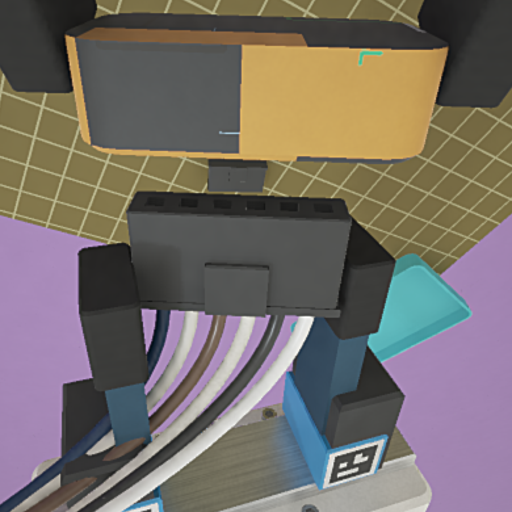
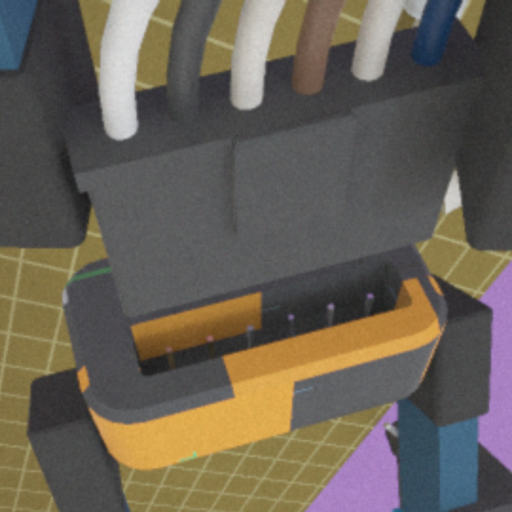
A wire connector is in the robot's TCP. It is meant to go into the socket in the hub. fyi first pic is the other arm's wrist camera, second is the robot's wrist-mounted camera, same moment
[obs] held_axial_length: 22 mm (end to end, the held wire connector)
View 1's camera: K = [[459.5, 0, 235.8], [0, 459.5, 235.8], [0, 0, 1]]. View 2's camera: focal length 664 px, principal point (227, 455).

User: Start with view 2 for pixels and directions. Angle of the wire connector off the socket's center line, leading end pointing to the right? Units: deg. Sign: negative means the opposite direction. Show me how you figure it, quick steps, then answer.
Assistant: Leading end at (272, 253)
20 mm back along its center line: (276, 107)
If it were straight, that would be at (276, 107)
The difference has a component of 0.0 px to the right
At about 10.43 px/mm, that's 0.0 / 10.43 = 0.0 mm
Its rear end leans asin(0.0 / 20) = 0° that way
So: 0
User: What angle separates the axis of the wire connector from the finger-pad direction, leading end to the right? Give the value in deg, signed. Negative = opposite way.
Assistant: 0
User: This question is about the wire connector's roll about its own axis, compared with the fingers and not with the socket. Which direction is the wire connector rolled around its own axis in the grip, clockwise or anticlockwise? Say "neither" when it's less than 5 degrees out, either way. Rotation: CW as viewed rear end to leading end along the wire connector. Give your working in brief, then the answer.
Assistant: Across its leading end, its midline runs from (118, 293) to (420, 215)
Square in the fingers, that would run from (116, 252) to (433, 254)
So it's rolled about 19° anticlockwise
So: Anticlockwise
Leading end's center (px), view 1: (239, 204)
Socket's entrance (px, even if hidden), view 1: (240, 137)
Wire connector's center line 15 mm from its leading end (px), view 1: (237, 272)
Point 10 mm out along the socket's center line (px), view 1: (239, 192)
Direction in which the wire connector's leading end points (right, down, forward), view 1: [0.02, -0.85, -0.53]
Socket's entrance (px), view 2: (271, 315)
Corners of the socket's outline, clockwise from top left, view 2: (127, 326), (390, 258), (415, 304), (142, 378)
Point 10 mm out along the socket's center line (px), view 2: (272, 267)
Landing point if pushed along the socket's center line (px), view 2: (270, 315)
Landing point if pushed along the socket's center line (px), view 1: (241, 137)
